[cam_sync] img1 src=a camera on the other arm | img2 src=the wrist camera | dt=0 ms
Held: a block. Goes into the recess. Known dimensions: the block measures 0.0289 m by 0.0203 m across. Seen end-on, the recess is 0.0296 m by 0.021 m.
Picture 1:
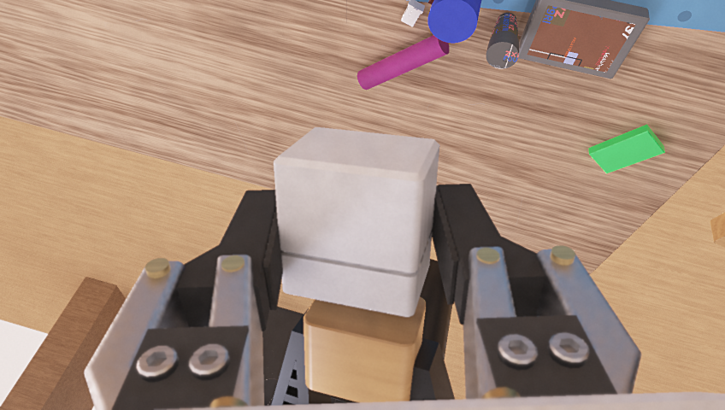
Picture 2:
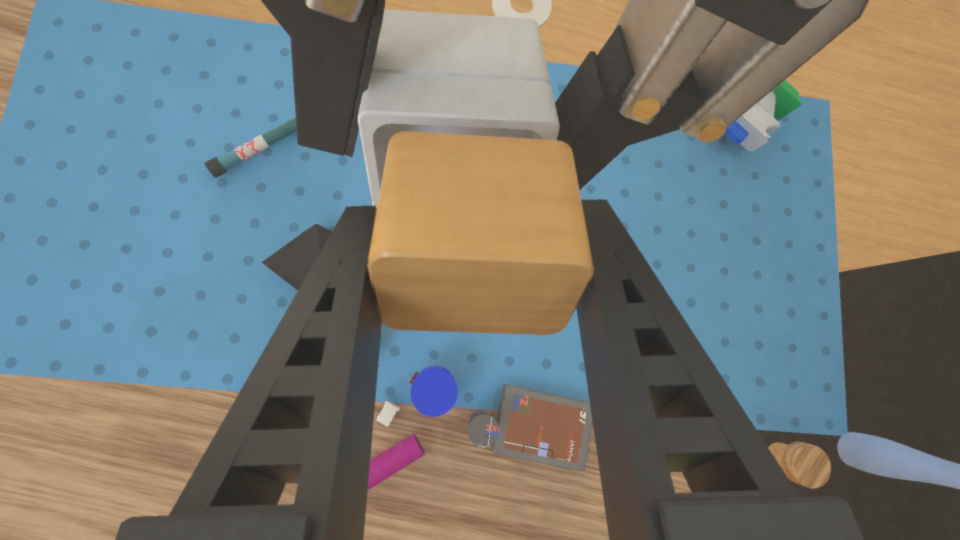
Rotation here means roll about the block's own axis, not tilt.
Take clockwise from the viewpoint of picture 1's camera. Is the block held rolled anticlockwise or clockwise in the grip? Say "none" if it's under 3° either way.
anticlockwise

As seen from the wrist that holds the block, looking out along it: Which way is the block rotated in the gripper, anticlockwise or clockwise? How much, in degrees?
clockwise, 5°

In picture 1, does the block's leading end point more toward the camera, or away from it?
toward
